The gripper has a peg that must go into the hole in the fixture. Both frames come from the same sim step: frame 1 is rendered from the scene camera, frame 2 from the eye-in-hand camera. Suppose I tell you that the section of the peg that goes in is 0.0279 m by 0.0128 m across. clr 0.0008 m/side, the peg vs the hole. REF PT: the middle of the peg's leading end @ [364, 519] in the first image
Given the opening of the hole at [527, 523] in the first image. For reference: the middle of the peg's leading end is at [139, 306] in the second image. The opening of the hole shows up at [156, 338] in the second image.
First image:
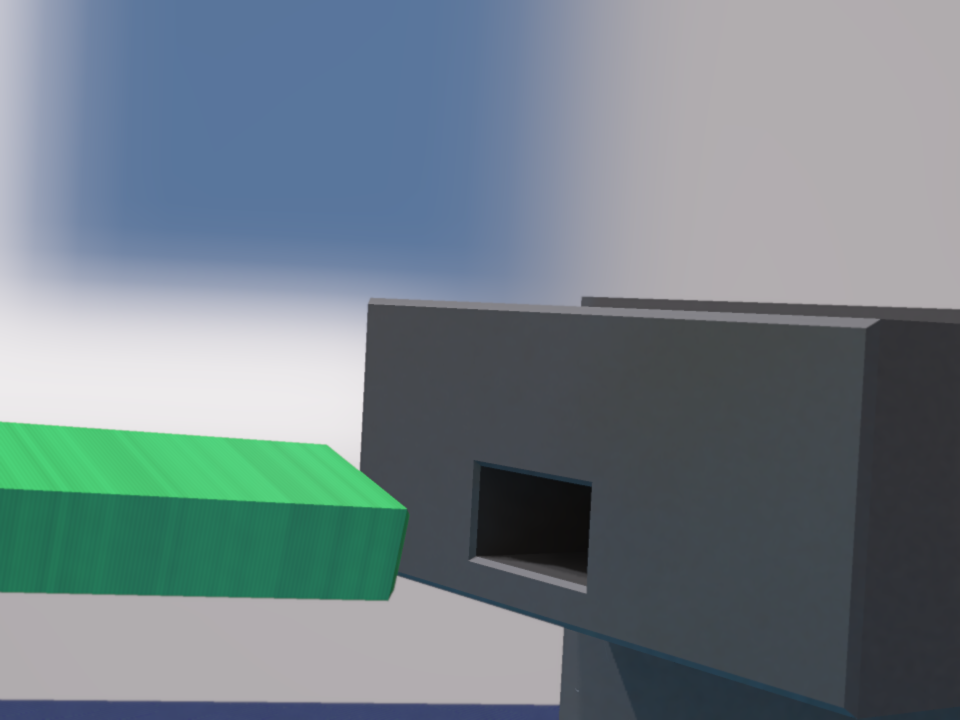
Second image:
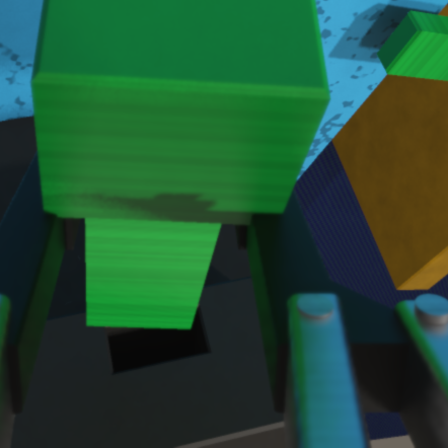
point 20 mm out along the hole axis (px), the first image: [413, 526]
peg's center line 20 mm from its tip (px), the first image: [227, 513]
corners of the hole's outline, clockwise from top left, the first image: [476, 465], [588, 486], [583, 586], [471, 556]
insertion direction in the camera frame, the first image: [0.84, 0.03, 0.55]
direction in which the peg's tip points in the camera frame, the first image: [0.87, 0.09, 0.49]
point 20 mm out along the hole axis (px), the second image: [155, 312]
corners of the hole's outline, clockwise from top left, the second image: [105, 326], [197, 306], [208, 350], [113, 372]
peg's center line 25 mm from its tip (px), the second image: [144, 268]
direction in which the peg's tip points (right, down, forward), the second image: [-0.10, 0.61, 0.79]
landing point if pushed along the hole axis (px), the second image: [142, 347]
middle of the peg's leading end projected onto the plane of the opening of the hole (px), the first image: [546, 514]
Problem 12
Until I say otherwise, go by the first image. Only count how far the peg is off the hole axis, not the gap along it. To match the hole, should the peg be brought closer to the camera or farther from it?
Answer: Farther
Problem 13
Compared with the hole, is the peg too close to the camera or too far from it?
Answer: Too close
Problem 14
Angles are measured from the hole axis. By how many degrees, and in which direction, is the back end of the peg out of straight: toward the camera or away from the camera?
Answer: 3.8°, away from the camera
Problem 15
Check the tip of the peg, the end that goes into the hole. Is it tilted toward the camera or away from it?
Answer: Toward the camera
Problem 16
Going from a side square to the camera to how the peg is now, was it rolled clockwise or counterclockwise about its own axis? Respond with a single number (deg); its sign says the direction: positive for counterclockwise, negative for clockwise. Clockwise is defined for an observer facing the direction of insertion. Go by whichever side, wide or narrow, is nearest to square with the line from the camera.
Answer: -18.6
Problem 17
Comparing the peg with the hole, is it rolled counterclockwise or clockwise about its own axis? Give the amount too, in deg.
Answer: 12.4 degrees clockwise
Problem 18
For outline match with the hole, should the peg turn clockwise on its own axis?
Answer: no
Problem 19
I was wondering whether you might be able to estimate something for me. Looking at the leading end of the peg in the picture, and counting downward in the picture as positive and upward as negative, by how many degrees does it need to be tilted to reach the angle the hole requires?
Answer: -3.8°
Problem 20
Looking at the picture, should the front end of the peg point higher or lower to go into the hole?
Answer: higher
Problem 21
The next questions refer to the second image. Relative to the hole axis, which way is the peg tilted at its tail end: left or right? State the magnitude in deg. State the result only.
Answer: 4.7 degrees right
